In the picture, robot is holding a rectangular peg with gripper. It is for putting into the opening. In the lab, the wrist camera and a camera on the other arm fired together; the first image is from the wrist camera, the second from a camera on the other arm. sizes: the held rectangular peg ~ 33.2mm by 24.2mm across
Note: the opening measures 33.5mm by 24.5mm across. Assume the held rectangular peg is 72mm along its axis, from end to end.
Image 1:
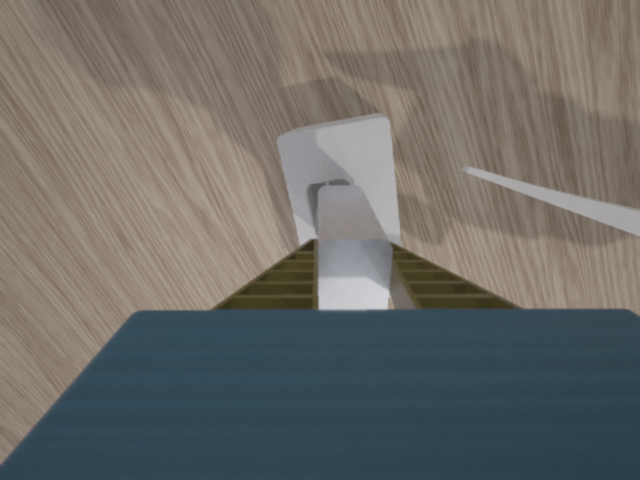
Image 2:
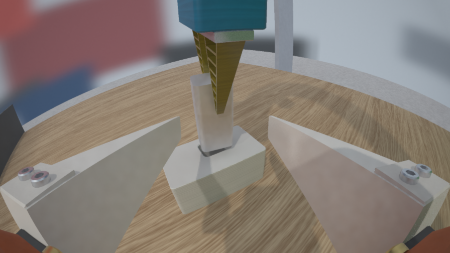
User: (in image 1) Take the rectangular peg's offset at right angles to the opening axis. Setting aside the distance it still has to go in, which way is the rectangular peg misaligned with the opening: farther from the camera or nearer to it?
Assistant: Nearer
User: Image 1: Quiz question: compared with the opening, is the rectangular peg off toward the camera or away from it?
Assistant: Toward it
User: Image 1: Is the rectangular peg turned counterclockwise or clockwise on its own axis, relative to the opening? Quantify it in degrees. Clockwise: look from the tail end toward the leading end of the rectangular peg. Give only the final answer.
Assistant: clockwise, 10 deg
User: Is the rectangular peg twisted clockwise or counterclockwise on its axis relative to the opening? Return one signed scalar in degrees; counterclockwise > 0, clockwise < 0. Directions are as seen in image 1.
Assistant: -10
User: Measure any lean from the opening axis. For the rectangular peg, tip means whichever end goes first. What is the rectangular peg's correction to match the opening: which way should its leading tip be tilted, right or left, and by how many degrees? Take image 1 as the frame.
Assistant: Right, 7 degrees
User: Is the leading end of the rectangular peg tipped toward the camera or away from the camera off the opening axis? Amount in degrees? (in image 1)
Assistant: away, 2 deg
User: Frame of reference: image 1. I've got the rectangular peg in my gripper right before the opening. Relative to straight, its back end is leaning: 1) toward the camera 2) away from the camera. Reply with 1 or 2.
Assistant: 1
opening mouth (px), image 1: (332, 210)
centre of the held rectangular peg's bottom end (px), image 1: (340, 215)
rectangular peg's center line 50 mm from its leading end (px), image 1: (348, 255)
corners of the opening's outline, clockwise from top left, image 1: (305, 185), (349, 178), (357, 235), (316, 240)
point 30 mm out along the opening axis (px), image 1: (326, 230)
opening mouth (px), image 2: (214, 145)
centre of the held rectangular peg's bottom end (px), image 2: (215, 141)
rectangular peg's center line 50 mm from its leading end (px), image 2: (212, 100)
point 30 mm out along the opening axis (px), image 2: (211, 122)
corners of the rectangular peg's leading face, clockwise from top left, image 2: (197, 137), (226, 130), (234, 145), (203, 153)
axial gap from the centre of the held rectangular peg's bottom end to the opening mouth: 9.7 mm
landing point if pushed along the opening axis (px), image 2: (216, 148)
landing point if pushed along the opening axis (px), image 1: (341, 210)
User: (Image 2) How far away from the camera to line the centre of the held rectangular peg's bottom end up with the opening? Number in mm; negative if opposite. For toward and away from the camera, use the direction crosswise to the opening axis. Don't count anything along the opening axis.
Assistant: 5.0
